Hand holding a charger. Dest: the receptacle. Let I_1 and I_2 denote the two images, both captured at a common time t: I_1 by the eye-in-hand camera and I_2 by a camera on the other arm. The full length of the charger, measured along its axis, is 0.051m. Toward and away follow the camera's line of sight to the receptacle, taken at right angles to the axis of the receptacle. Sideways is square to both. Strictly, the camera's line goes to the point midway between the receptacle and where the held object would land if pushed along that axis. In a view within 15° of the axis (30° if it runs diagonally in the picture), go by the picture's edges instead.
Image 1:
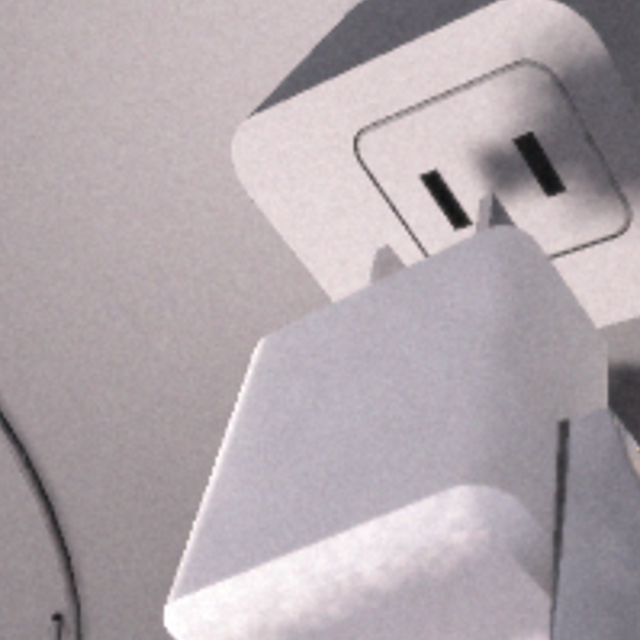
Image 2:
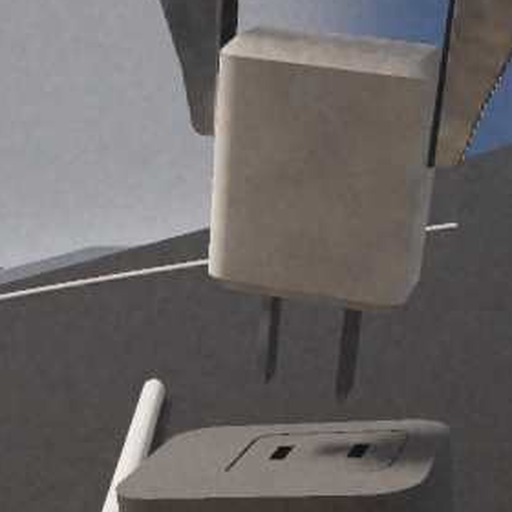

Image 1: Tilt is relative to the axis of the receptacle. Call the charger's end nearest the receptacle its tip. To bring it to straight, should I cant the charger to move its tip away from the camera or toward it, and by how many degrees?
Tip toward the camera, 8°
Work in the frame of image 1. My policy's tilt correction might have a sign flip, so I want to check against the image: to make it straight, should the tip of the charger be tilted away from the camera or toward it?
The tip should be tilted toward the camera.
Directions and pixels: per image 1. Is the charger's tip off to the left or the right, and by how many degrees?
The left, 11°
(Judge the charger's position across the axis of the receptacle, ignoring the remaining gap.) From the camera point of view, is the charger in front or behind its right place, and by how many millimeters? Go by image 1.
Behind, 1 mm
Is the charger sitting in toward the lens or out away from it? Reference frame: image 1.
out
